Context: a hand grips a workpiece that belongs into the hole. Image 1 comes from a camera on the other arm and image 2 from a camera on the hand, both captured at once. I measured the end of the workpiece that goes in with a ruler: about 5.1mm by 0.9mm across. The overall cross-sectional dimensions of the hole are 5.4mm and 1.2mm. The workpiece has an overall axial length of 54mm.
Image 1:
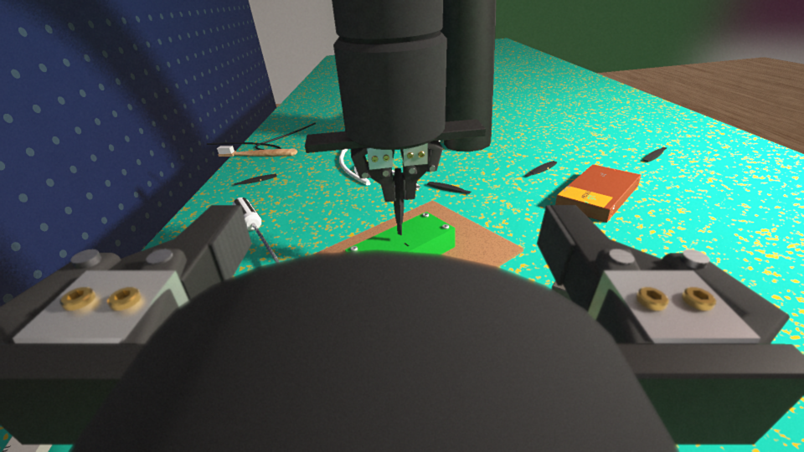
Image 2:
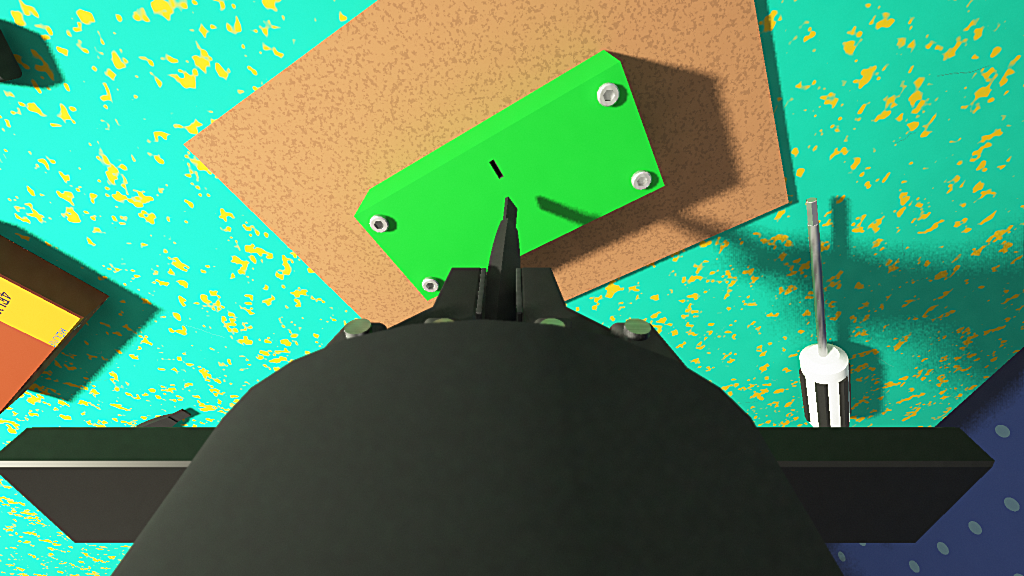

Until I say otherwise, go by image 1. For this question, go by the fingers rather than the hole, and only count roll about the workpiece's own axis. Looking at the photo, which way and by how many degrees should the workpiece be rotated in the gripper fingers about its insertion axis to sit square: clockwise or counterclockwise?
clockwise, 31°
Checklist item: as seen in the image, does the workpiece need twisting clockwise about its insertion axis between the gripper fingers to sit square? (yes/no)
Yes
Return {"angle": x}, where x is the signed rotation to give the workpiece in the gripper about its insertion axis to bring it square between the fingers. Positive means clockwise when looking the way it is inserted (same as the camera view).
{"angle": 31}
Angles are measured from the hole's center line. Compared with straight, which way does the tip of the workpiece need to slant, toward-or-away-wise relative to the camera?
Away from the camera
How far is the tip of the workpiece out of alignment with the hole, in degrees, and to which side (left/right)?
4 degrees, left
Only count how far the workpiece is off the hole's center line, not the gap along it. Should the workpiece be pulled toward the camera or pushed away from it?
pulled
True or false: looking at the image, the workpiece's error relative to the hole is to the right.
False
